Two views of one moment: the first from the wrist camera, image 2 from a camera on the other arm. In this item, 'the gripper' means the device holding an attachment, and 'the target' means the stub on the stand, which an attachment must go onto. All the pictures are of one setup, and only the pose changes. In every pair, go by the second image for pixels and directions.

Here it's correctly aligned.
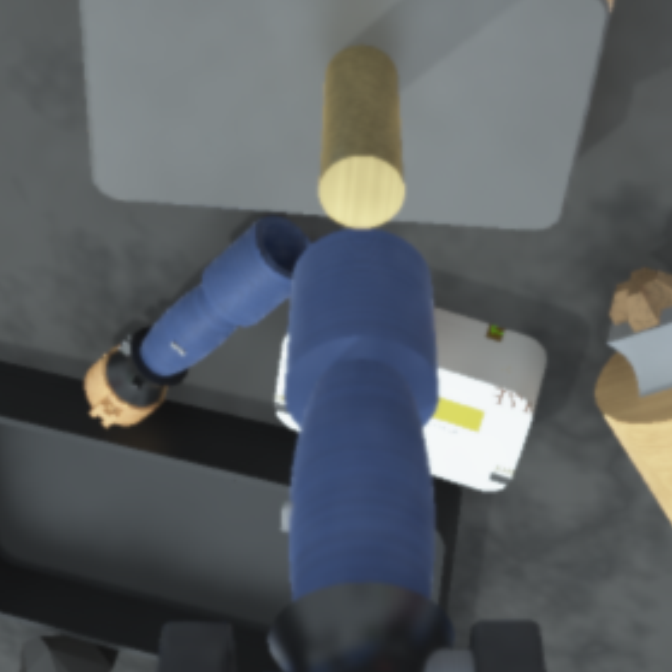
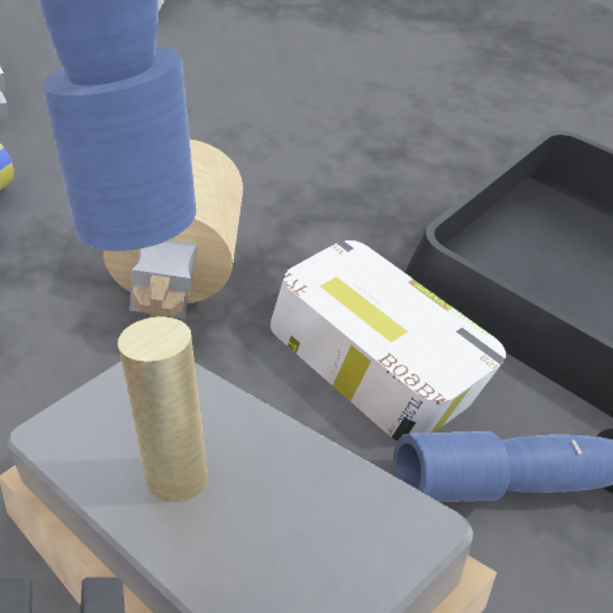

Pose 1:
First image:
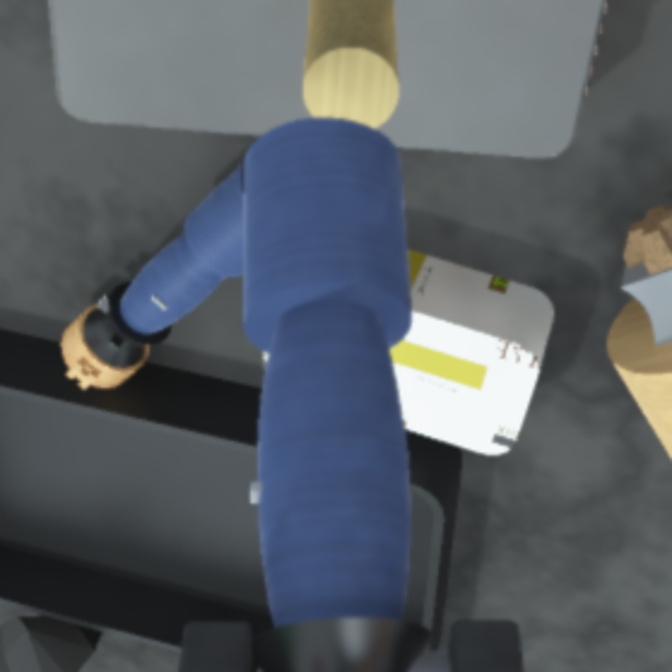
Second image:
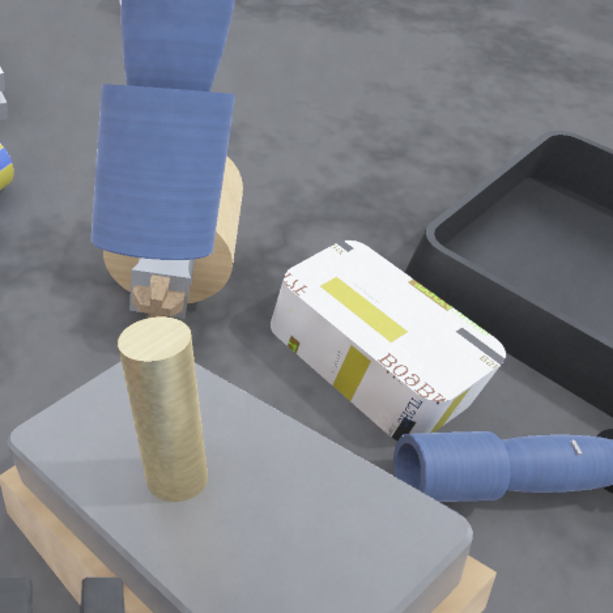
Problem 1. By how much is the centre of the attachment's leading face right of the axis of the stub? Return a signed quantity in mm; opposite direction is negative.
+2
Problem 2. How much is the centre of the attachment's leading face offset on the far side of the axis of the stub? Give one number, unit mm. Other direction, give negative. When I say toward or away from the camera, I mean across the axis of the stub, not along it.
-3
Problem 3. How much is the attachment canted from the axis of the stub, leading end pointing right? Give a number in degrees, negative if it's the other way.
-15
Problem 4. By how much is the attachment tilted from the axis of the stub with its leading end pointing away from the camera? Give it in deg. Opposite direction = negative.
-17
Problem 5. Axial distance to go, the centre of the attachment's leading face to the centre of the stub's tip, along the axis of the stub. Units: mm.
18 mm

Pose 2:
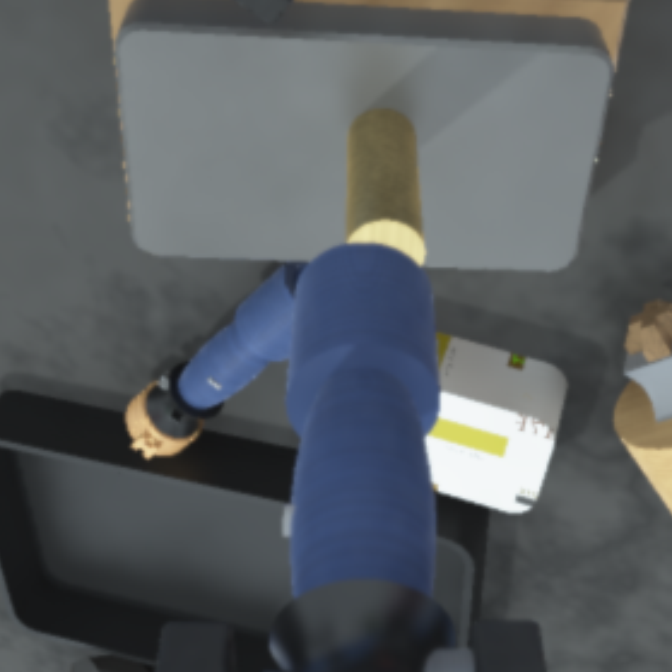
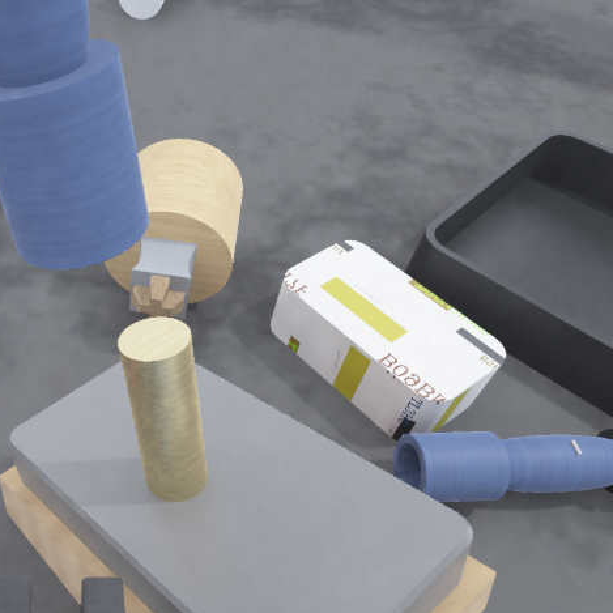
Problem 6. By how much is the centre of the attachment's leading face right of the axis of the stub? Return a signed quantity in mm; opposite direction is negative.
-7
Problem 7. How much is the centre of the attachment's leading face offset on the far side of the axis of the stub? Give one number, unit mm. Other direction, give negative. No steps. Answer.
-9
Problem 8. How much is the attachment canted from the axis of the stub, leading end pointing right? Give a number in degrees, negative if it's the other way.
+2
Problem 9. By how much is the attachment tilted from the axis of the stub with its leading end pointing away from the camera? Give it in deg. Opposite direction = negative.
+2
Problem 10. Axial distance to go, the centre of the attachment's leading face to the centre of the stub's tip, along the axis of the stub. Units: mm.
26 mm

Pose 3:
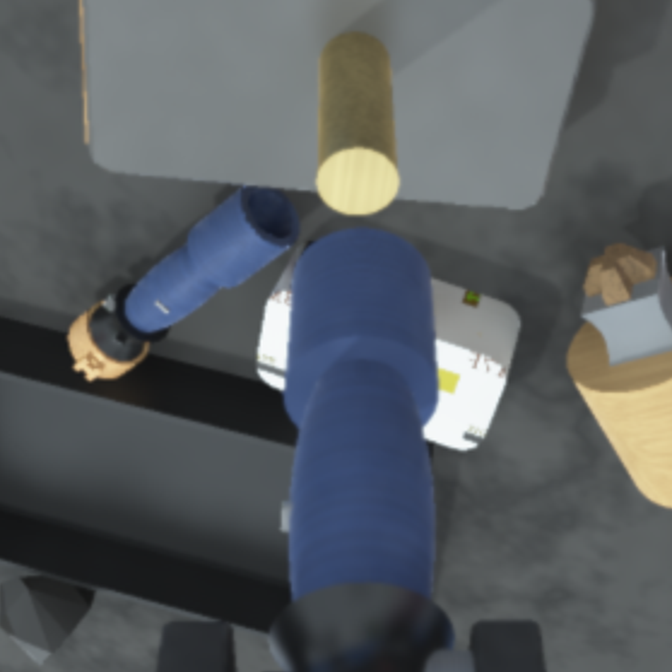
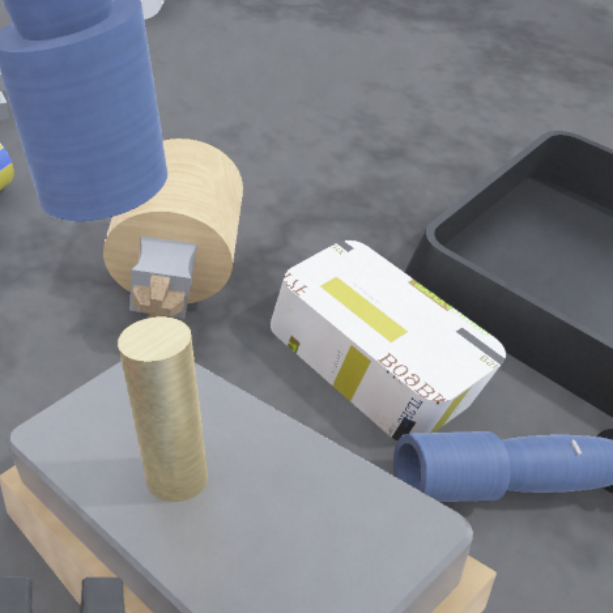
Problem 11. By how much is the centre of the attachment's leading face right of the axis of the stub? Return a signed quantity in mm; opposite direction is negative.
-4
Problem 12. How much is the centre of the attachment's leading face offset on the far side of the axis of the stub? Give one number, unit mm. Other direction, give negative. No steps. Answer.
-3
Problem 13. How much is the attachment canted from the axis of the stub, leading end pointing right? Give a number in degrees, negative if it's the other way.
+2
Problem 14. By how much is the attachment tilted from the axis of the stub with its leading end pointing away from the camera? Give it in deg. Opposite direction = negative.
+3
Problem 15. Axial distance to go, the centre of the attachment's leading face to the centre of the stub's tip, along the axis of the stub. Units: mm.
29 mm

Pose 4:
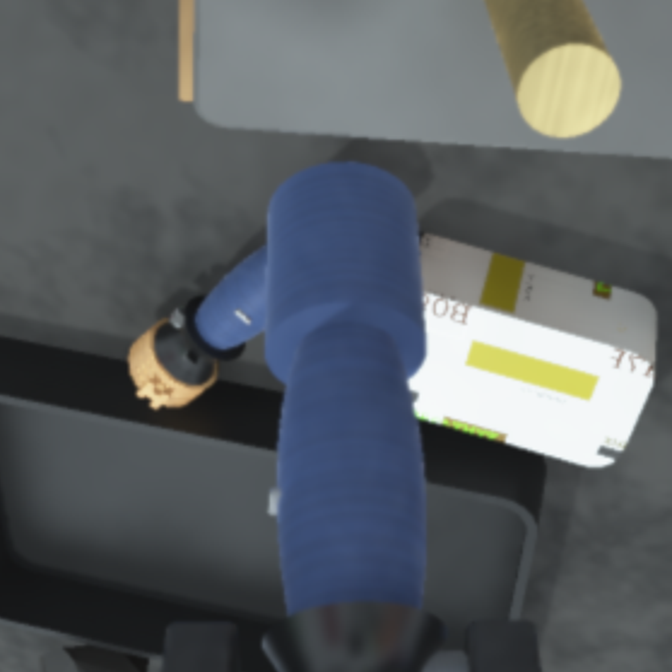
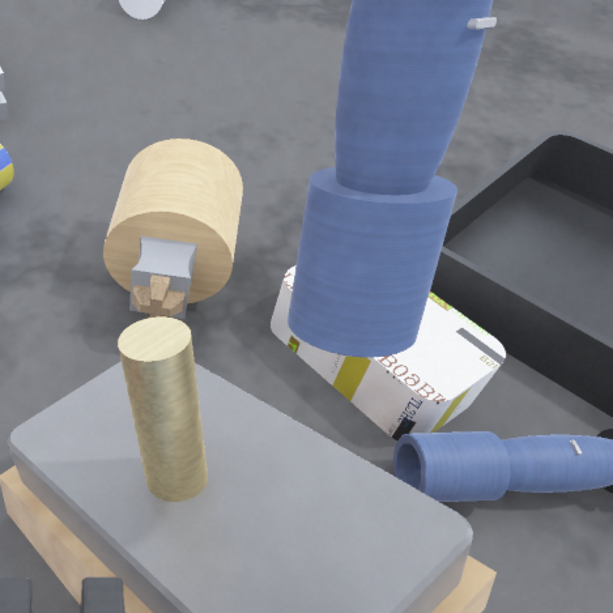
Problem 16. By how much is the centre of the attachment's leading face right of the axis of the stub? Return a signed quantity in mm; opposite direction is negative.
+30
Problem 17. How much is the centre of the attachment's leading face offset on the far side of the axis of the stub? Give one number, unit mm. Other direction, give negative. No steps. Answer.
-6
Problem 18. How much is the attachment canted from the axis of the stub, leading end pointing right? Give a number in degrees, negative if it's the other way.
-9
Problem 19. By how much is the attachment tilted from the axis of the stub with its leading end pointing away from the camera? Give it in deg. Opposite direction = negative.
-9
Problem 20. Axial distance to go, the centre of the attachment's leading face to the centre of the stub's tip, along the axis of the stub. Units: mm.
4 mm

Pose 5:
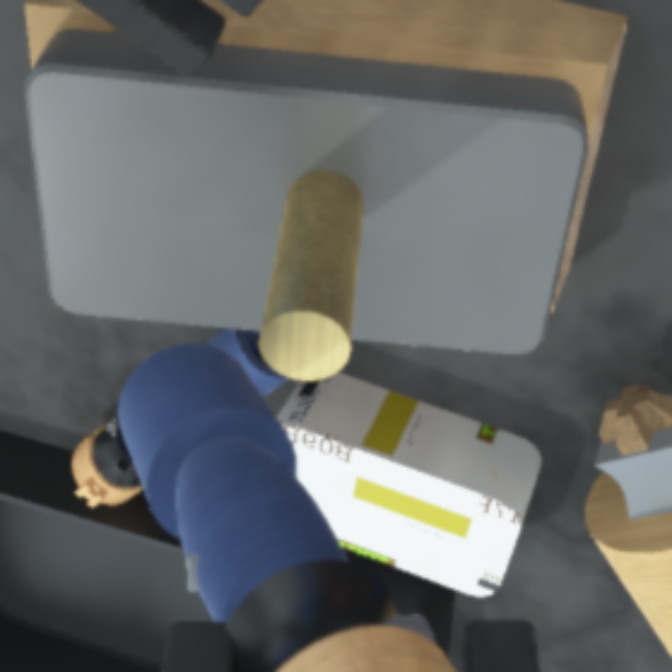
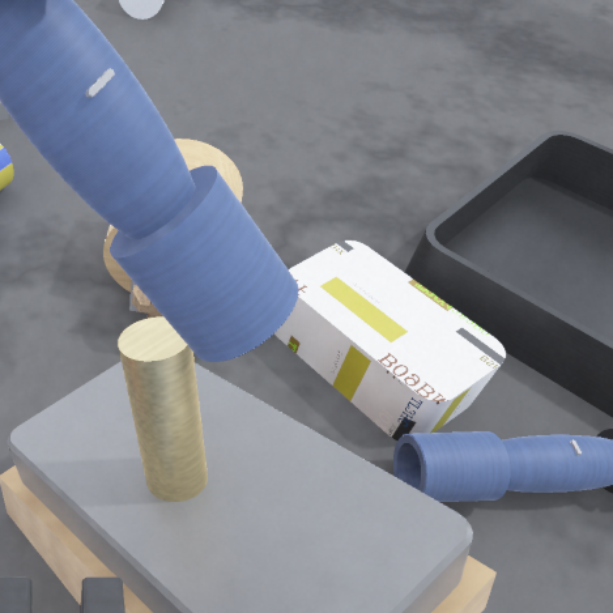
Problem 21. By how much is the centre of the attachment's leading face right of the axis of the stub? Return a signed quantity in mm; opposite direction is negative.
+14
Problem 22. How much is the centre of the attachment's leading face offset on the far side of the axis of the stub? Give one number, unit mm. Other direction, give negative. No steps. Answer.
-7
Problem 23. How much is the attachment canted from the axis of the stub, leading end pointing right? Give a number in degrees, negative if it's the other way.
+29
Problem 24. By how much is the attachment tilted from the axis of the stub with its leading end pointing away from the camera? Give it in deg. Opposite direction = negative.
-4
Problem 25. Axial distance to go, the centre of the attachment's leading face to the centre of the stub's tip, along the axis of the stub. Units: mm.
7 mm
